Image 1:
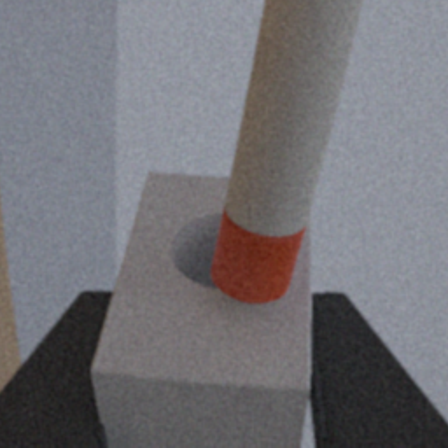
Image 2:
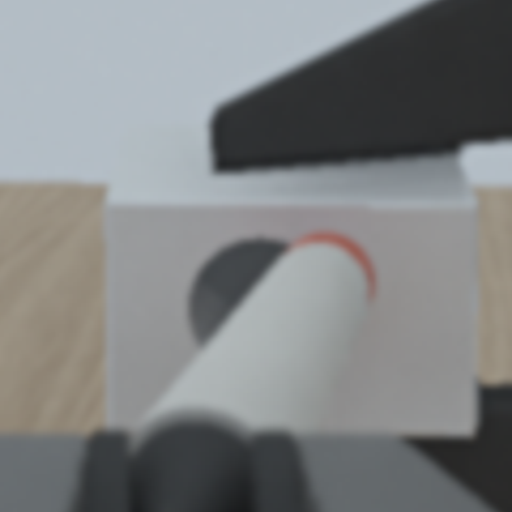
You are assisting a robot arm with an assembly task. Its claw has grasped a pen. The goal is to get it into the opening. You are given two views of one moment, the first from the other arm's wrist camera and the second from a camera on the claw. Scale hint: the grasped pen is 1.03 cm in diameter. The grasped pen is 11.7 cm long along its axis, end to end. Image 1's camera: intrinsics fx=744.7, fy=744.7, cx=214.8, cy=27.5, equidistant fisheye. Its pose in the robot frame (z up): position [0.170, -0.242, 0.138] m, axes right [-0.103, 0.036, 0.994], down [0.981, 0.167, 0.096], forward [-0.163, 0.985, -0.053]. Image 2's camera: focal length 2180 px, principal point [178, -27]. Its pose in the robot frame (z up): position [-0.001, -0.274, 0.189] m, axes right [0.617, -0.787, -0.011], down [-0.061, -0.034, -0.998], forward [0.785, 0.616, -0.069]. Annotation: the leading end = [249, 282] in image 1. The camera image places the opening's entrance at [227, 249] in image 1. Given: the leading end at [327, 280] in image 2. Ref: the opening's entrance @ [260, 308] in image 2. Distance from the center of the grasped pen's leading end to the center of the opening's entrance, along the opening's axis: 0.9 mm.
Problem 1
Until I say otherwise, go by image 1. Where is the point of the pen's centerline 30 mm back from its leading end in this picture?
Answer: [297, 74]
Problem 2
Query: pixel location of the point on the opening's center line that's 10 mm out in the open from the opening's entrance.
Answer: [228, 193]
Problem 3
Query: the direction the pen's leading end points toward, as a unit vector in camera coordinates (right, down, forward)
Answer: [-0.16, 0.92, 0.35]
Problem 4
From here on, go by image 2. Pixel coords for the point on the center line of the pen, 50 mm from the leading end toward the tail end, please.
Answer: [281, 354]
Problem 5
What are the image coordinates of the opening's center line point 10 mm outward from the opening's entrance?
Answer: [260, 336]
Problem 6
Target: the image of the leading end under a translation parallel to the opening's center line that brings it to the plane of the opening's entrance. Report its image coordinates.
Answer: [326, 277]
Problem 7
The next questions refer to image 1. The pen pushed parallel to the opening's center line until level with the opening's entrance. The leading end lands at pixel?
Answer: [248, 287]
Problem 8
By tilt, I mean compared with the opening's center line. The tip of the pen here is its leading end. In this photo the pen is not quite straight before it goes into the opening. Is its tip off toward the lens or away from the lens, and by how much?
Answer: Toward the lens, 6°
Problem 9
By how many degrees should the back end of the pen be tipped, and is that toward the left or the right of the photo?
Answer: 9°, toward the left.
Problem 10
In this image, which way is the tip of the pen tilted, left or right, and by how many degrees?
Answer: Left, 9 degrees
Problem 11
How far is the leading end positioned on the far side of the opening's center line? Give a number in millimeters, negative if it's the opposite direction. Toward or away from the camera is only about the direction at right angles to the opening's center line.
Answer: -7.2
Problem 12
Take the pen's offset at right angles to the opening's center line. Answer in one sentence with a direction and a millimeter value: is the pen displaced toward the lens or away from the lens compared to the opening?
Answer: It is displaced 7.2 mm toward the lens.
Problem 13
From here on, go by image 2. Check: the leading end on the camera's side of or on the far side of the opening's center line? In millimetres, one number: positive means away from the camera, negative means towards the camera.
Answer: -2.8
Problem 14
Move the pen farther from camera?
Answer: Yes
